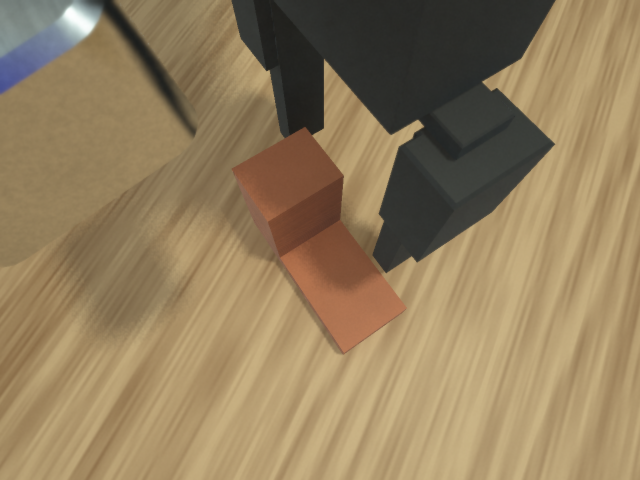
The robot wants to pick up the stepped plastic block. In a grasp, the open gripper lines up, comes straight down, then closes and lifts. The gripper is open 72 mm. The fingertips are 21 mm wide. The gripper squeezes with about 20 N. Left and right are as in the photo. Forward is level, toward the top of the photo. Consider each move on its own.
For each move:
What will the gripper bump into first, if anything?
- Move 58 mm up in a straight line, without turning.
Nothing
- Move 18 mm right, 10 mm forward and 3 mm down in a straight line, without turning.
Nothing
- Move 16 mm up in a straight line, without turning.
Nothing
